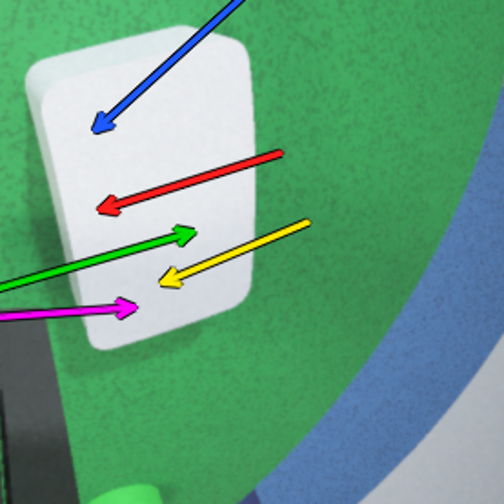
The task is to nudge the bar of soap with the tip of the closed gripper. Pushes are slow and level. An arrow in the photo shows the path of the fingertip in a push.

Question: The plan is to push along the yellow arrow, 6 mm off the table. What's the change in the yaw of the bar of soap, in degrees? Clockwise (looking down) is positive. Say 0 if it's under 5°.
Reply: 30
